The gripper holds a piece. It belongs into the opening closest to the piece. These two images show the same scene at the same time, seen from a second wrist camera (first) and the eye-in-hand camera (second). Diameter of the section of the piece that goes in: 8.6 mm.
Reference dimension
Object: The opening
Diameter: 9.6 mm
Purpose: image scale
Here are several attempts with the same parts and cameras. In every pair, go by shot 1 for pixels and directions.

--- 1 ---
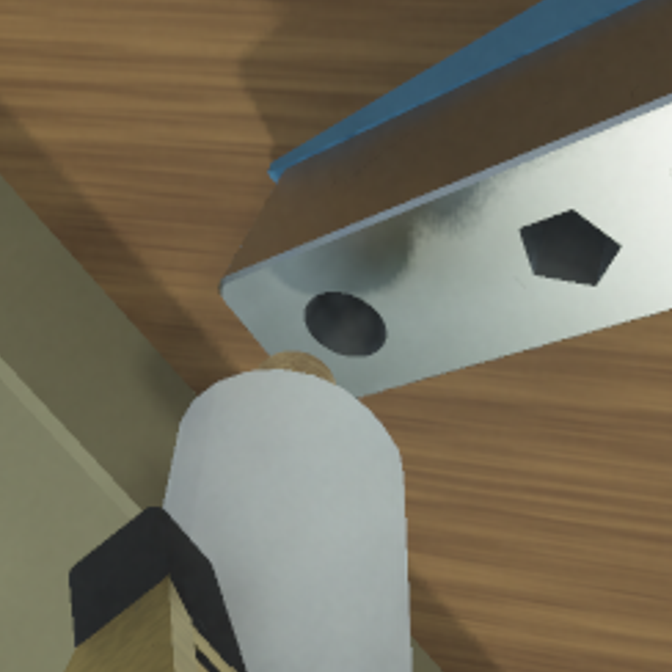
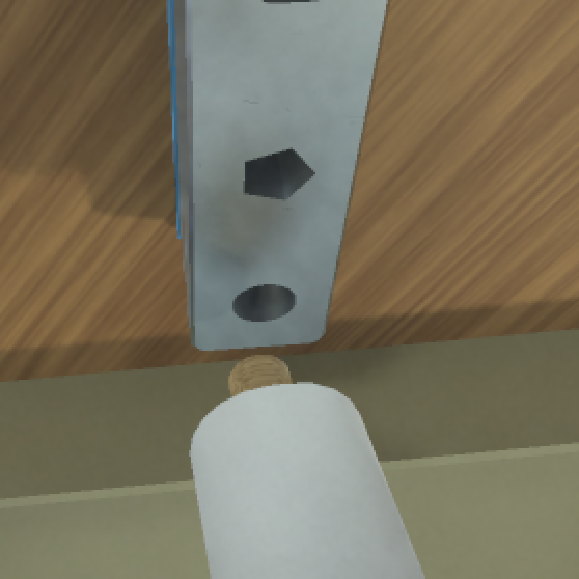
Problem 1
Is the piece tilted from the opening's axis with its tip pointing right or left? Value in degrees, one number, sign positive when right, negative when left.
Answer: -12.2
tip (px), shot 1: [294, 382]
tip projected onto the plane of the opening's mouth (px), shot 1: [326, 312]
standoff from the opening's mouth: 11.6 mm

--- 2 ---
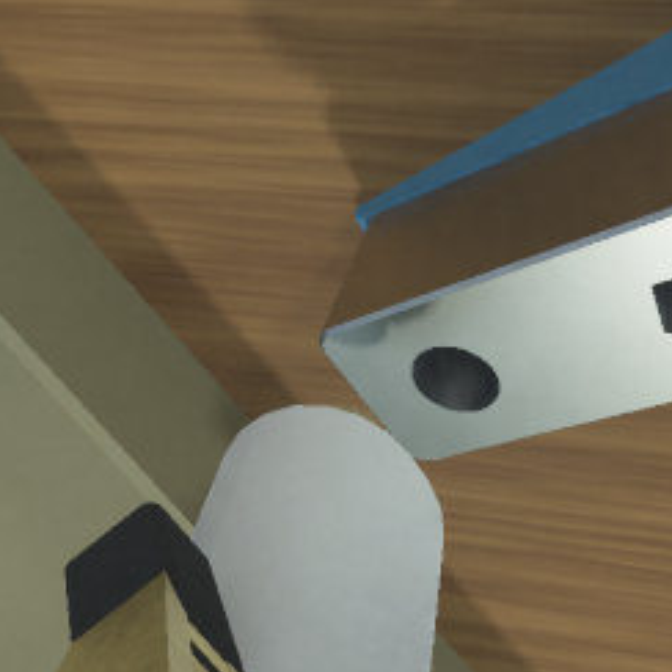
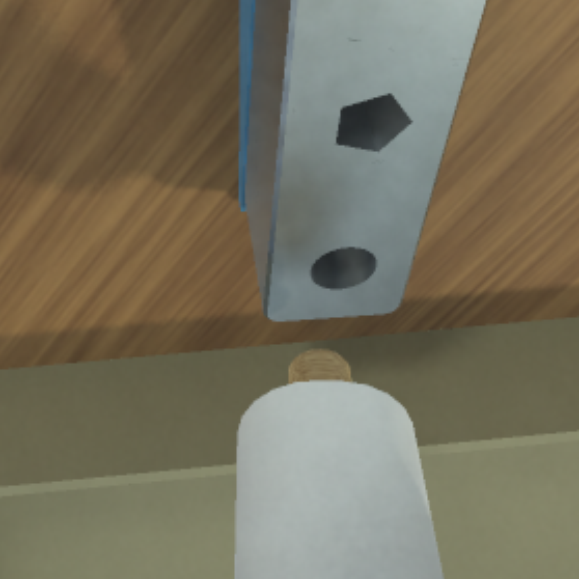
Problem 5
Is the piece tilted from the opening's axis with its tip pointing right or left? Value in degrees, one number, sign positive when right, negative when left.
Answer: -3.8
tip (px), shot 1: [345, 438]
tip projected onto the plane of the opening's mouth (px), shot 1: [372, 366]
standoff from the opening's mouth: 11.6 mm

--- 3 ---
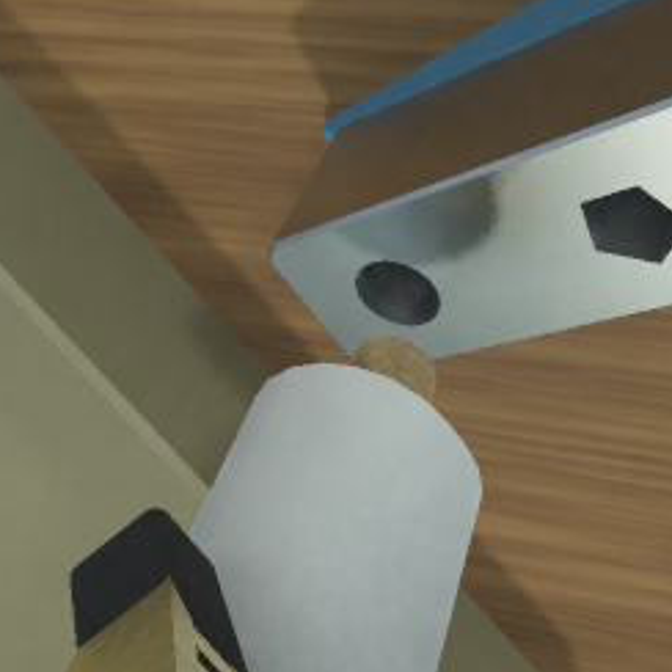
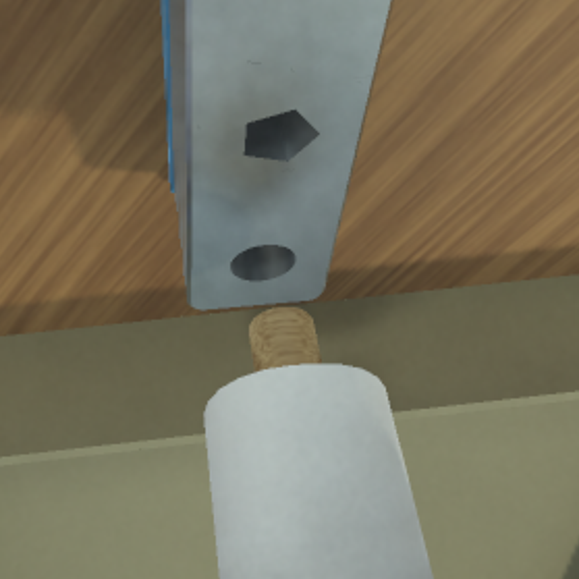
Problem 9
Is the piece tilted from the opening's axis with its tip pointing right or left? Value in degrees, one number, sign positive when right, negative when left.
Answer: -1.9
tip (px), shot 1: [394, 366]
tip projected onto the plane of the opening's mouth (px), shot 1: [429, 286]
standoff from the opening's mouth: 12.3 mm

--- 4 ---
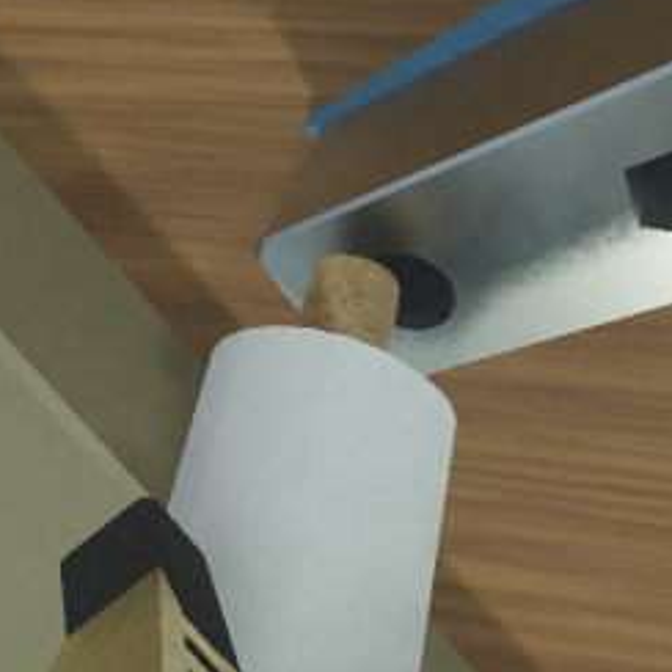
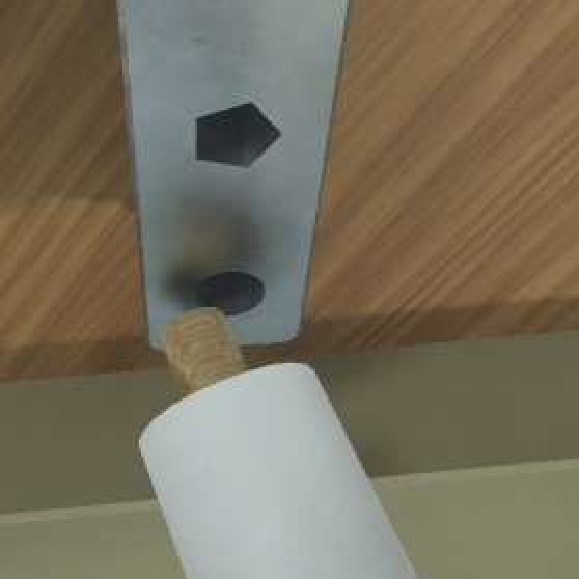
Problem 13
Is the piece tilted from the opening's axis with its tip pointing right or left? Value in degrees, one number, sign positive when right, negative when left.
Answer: -8.5
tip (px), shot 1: [355, 279]
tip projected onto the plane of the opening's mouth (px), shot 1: [363, 259]
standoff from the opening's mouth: 3.2 mm
